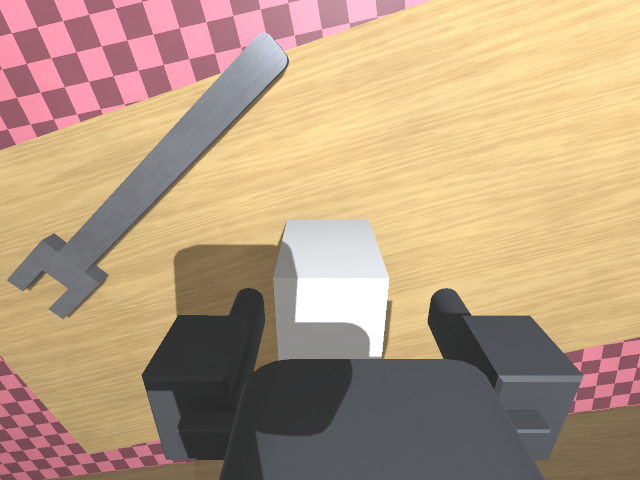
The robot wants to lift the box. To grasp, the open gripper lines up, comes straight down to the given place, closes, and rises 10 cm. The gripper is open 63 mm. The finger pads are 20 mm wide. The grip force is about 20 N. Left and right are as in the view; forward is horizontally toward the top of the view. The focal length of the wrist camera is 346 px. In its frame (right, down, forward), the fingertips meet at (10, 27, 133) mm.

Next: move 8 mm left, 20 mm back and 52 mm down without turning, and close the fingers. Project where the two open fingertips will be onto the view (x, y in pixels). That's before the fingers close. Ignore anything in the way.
(266, 282) and (382, 282)

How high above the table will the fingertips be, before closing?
48 mm

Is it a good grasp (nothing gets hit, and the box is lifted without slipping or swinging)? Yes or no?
Yes

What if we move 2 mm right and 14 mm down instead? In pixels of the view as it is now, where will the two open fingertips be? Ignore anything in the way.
(273, 289) and (423, 289)

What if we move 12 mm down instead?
(269, 291) and (420, 291)

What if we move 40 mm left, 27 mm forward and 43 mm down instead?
(188, 206) and (323, 206)

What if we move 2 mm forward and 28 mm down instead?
(273, 268) and (411, 268)

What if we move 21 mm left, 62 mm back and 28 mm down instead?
(240, 374) and (359, 374)

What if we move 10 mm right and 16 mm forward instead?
(288, 272) and (461, 272)

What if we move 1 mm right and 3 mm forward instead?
(267, 302) and (433, 302)
